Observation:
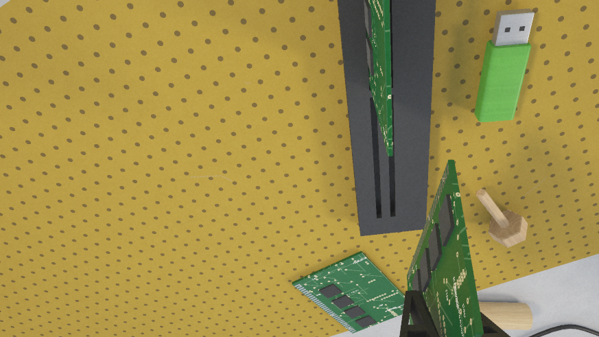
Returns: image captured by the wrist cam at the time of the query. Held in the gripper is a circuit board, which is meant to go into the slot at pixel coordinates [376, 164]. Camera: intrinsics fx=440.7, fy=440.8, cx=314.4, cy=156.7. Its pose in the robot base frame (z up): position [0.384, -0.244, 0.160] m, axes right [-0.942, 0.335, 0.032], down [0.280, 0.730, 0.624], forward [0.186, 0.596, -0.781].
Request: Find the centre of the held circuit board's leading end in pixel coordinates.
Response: (426, 227)
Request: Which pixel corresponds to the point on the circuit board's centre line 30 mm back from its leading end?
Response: (435, 314)
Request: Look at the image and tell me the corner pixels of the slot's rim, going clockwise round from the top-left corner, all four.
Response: (369, 98), (376, 97), (381, 217), (376, 217)
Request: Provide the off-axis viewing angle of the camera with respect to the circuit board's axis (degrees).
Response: 57°
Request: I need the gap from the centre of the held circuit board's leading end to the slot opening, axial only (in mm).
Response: 50.6 mm
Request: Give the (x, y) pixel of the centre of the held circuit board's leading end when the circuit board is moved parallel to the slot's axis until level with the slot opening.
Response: (399, 138)
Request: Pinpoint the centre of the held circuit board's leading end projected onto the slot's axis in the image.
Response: (396, 254)
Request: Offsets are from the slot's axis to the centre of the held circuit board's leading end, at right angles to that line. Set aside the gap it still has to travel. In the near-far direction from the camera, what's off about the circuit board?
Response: It's too near the camera.
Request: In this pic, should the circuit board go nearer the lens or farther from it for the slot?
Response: Farther
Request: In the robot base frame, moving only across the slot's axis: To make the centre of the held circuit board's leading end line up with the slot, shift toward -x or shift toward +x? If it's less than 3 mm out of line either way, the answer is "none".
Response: +x
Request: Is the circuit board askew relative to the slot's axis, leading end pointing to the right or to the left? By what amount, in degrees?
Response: right, 9°
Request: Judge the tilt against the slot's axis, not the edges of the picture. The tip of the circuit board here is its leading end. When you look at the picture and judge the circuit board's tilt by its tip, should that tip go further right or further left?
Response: The tip should go further left.
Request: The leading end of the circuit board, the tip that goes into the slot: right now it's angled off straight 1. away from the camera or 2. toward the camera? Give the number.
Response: 2
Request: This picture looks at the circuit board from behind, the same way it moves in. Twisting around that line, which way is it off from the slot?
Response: Clockwise.
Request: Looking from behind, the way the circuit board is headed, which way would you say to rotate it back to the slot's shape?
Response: Counterclockwise.
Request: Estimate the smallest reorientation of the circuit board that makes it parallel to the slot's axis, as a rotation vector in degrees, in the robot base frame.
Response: [7, -9, 0]
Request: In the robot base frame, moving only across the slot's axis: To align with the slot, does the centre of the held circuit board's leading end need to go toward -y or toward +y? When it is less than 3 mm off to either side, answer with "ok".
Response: +y
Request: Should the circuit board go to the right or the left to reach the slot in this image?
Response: The left
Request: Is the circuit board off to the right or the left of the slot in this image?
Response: The right
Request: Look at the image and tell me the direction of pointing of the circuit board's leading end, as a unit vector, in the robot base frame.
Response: [-0.16, -0.12, -0.98]
